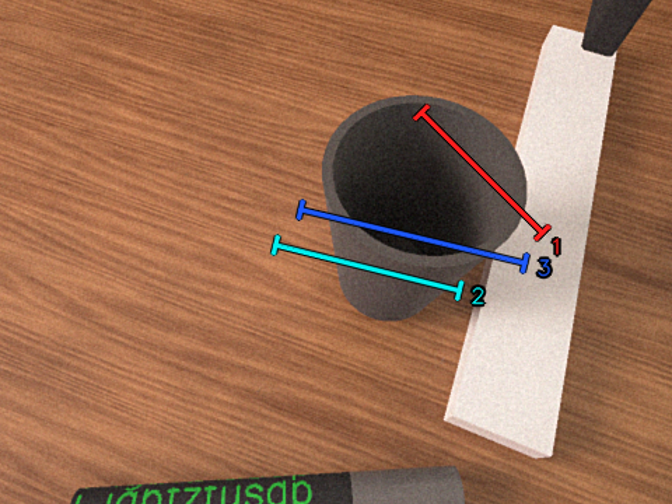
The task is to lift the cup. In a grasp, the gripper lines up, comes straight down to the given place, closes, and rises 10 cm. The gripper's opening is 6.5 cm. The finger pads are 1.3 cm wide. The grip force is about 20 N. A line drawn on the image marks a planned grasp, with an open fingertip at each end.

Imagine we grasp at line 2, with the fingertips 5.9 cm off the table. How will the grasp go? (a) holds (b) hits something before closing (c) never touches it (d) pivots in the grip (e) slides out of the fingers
b
